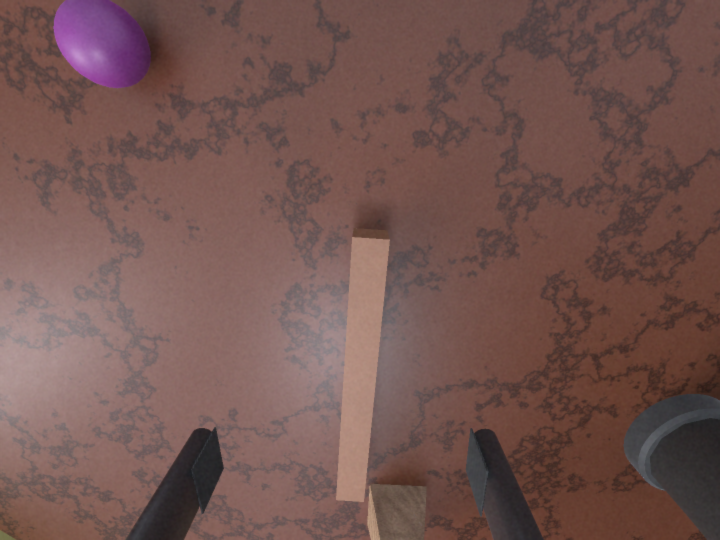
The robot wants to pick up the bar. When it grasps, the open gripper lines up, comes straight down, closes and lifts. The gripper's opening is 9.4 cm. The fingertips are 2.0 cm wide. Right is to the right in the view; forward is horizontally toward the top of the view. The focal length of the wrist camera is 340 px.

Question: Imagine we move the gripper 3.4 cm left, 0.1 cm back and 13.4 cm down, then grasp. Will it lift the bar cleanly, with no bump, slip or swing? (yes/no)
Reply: no
